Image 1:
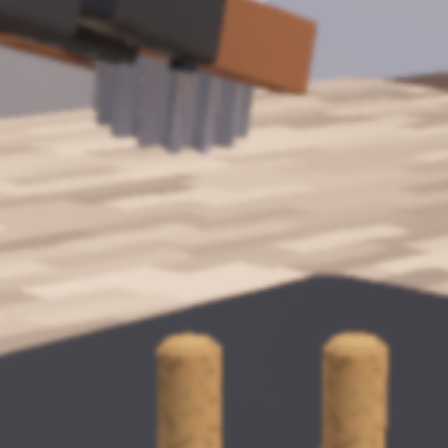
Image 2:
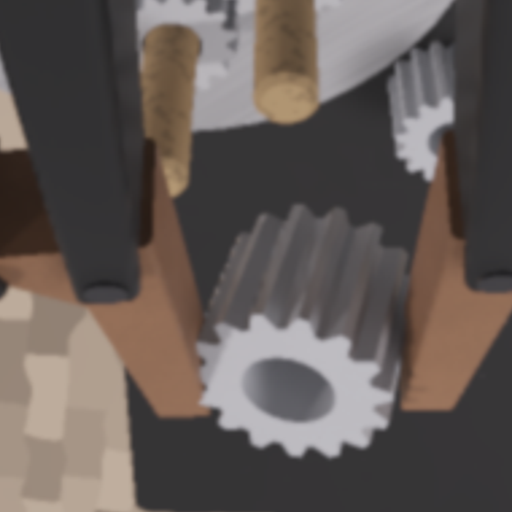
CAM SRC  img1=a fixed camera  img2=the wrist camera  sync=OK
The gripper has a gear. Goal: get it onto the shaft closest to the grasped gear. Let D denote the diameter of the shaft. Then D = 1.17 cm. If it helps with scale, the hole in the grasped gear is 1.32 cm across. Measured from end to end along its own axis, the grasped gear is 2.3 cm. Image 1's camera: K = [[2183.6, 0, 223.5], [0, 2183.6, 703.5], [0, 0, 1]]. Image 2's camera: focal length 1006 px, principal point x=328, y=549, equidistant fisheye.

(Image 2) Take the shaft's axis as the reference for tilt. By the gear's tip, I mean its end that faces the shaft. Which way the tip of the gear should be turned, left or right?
It should be turned to the left.
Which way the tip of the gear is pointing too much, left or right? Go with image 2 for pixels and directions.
It points too much to the right.
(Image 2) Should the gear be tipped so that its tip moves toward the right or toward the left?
Its tip should move toward the left.
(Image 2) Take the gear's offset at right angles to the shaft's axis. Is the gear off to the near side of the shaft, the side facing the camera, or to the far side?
far
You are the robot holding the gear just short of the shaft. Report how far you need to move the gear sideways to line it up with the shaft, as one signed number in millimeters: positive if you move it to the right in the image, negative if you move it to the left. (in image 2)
-5.2 mm
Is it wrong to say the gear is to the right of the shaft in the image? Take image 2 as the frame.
No
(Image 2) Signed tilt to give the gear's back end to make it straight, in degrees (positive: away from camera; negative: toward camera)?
+7.4°
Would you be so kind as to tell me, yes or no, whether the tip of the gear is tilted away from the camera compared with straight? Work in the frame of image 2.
Yes
